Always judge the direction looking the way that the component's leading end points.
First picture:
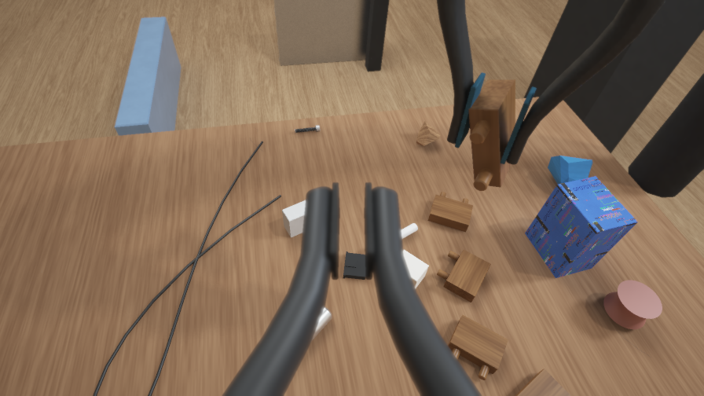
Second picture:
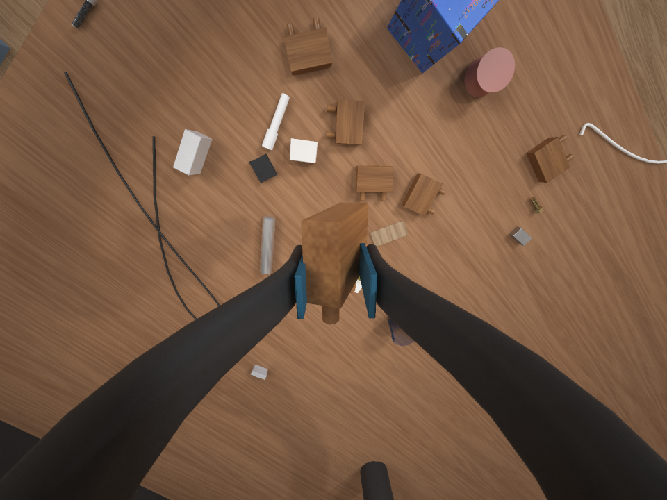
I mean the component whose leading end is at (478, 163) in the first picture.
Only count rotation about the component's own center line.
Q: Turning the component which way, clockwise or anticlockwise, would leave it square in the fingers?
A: anticlockwise
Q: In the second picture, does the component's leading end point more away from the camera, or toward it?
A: away
